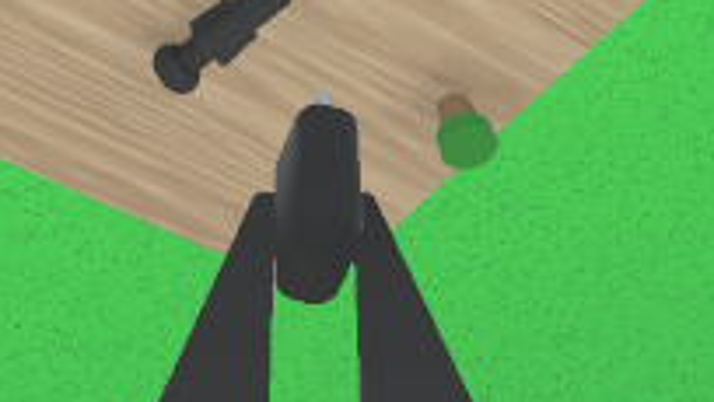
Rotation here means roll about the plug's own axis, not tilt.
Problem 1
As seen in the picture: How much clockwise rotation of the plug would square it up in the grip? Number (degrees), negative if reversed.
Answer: -19

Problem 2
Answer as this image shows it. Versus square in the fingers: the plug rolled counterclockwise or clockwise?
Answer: clockwise

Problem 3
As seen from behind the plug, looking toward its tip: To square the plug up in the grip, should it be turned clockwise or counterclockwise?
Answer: counterclockwise

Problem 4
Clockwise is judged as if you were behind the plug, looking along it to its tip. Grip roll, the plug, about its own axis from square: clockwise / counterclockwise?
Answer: clockwise
